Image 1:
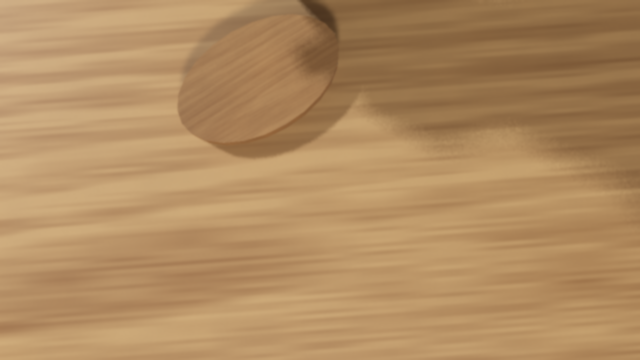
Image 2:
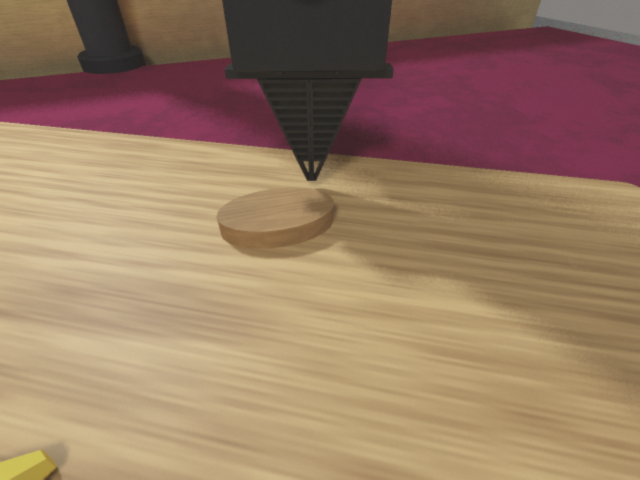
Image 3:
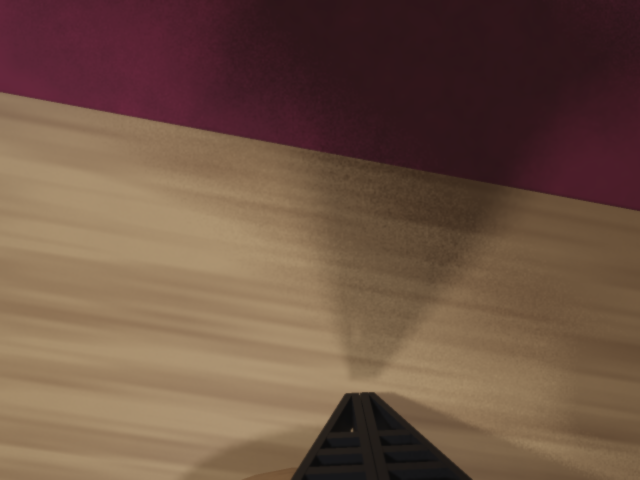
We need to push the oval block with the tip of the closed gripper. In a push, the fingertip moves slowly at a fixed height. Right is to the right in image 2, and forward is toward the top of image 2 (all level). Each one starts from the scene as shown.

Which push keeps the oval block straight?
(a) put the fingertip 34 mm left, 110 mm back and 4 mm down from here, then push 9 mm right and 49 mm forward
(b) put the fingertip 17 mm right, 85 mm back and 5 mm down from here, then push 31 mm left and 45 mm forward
(a)

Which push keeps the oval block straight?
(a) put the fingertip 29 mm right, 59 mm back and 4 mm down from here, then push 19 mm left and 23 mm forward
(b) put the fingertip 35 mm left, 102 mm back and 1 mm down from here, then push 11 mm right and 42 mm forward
(b)

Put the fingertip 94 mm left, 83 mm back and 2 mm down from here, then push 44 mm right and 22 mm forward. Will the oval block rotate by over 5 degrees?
No.

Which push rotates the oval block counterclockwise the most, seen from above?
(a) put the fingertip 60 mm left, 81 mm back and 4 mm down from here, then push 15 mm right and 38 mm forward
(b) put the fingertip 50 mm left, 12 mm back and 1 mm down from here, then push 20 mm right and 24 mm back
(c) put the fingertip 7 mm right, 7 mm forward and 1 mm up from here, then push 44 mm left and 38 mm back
(c)

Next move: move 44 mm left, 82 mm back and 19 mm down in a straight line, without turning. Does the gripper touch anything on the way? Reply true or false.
true

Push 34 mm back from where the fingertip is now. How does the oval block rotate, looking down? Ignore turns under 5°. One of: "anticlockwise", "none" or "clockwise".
clockwise

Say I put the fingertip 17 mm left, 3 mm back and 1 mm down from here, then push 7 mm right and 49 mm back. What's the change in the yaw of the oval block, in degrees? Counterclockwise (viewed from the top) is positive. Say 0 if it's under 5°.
-26

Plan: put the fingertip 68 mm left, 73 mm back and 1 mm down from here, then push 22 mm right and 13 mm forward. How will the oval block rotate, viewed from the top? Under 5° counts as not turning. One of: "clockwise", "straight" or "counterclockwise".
straight
